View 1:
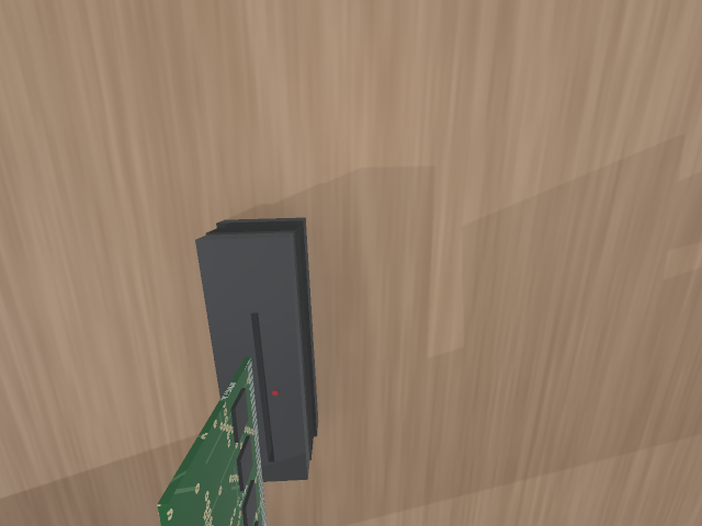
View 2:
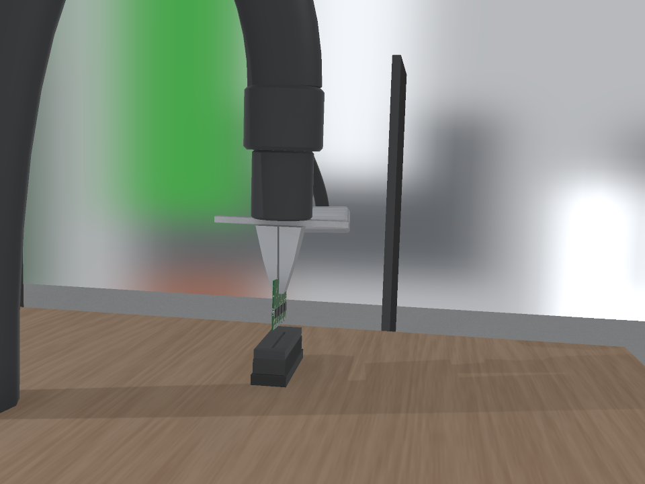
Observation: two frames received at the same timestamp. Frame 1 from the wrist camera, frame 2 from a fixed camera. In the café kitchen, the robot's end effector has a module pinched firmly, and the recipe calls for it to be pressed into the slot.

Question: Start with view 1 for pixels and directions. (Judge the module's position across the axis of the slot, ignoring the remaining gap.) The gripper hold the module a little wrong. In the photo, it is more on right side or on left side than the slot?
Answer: Right side
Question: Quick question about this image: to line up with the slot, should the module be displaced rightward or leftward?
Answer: It should be displaced leftward.
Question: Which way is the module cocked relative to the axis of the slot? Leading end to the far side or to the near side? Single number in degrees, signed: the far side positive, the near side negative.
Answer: 3
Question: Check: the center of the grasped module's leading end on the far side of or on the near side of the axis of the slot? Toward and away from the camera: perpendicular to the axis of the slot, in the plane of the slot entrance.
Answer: far side
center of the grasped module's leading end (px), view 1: (257,445)
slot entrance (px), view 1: (263,392)
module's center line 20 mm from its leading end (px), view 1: (235,510)
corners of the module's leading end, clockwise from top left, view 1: (246,359), (251,359), (266,521), (261,521)
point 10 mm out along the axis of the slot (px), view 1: (256,414)
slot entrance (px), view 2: (278,339)
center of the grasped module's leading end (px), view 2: (278,324)
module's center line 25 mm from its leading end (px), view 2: (279,297)
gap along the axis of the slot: 15.6 mm
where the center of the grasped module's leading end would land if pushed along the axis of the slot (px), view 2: (278,341)
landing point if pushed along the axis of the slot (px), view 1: (268,408)
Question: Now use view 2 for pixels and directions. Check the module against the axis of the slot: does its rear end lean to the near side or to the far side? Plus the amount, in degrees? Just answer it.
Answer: far side, 3°
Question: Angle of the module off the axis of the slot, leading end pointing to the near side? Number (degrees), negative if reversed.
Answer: 3
